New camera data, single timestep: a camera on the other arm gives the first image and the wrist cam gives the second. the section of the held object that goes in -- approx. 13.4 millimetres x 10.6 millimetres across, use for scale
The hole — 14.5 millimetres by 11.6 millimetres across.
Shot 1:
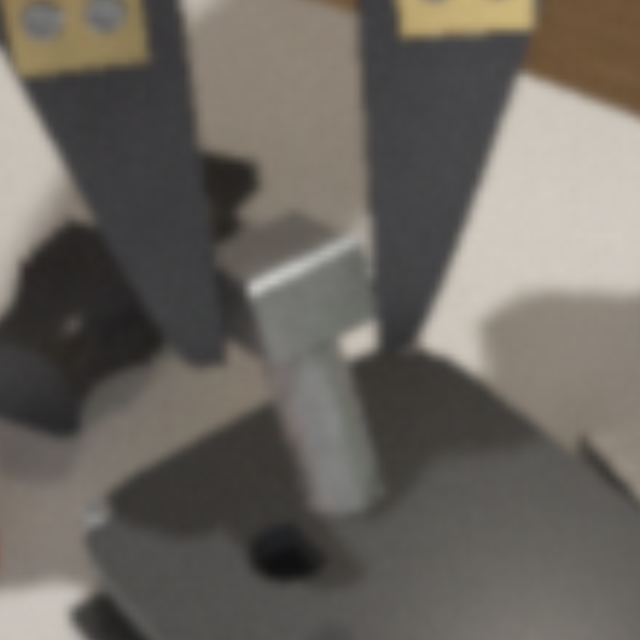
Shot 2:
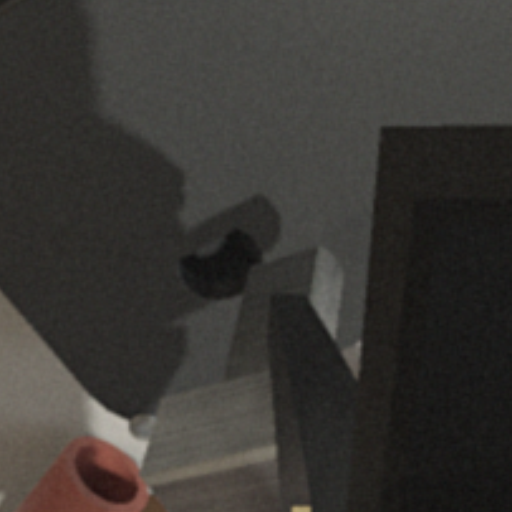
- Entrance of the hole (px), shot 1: [289, 551]
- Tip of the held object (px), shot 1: [347, 494]
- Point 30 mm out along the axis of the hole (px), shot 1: [270, 423]
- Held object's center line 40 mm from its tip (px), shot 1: [281, 274]
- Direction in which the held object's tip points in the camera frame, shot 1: [0.24, 0.74, 0.63]
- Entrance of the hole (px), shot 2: [219, 264]
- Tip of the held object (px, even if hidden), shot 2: [295, 272]
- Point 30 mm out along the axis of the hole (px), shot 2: [228, 366]
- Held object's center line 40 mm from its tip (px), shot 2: [255, 486]
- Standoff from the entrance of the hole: 22.1 mm
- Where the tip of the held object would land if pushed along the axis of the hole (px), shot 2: [281, 205]
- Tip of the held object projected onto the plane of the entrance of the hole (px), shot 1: [357, 587]
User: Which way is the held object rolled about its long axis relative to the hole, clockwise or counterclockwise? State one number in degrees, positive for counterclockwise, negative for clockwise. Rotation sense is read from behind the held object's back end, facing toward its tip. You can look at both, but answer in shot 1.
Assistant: -2.9
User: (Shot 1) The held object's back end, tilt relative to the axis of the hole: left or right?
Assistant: Left
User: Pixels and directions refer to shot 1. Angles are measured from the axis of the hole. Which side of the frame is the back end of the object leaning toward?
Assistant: Left
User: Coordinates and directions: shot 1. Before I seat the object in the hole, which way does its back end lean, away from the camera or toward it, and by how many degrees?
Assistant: Away from the camera, by 12.4 degrees.
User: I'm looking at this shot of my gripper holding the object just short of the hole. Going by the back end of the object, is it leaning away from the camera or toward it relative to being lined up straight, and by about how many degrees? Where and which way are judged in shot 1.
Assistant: Away from the camera, 12.4°
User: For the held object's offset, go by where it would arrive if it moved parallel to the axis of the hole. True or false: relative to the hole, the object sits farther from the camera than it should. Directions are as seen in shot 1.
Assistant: False
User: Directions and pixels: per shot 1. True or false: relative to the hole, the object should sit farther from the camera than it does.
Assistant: True
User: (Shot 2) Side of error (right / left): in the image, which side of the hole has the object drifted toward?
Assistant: Right
